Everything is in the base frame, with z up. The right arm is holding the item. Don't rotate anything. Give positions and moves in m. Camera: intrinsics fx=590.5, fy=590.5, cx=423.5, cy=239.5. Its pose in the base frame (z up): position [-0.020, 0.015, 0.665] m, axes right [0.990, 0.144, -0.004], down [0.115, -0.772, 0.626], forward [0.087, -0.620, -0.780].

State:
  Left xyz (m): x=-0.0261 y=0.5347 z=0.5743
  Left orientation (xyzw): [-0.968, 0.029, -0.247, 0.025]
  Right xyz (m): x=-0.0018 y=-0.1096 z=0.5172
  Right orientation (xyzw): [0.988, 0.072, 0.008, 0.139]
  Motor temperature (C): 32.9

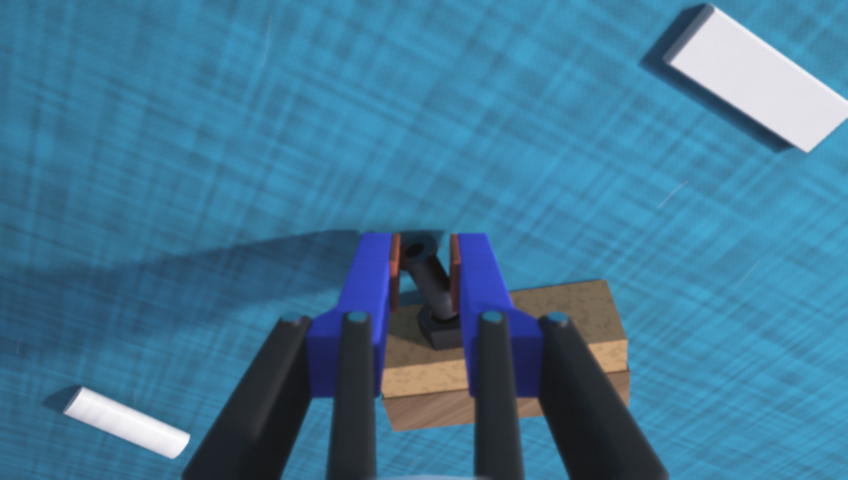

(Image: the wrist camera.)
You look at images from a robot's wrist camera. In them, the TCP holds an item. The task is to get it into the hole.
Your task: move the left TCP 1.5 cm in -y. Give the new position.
x=-0.0261 y=0.5197 z=0.5743
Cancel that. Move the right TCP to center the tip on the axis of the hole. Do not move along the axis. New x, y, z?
x=-0.0030 y=-0.1100 z=0.5146
